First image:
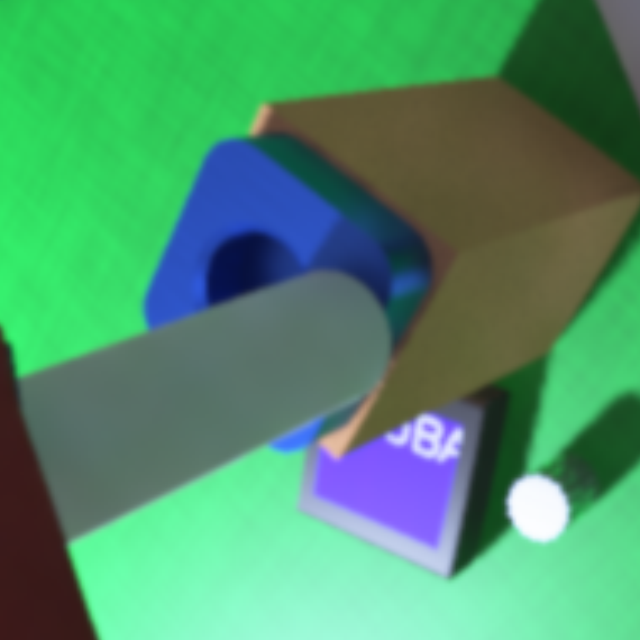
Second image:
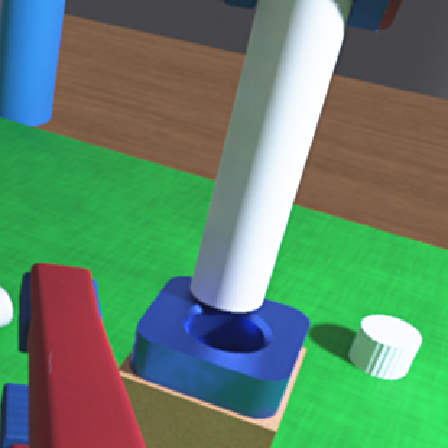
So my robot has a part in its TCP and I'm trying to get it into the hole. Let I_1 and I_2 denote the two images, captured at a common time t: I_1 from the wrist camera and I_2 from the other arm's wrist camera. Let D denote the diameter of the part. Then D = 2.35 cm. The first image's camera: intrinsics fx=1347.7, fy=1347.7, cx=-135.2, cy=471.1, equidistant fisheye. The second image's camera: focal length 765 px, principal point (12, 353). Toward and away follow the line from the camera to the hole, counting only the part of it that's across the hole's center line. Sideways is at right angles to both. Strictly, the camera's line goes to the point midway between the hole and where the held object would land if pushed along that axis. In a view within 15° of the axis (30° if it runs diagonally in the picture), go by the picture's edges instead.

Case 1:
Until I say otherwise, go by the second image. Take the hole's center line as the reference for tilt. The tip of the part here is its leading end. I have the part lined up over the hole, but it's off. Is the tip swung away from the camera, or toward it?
Toward the camera.

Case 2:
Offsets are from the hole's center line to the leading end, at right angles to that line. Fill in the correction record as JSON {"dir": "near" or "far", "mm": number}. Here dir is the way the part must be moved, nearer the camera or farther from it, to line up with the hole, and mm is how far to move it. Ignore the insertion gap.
{"dir": "near", "mm": 18.8}

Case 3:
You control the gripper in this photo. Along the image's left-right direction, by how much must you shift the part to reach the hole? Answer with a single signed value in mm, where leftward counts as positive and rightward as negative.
-3.2 mm

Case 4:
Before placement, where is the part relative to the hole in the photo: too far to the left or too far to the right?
It's too far to the left.
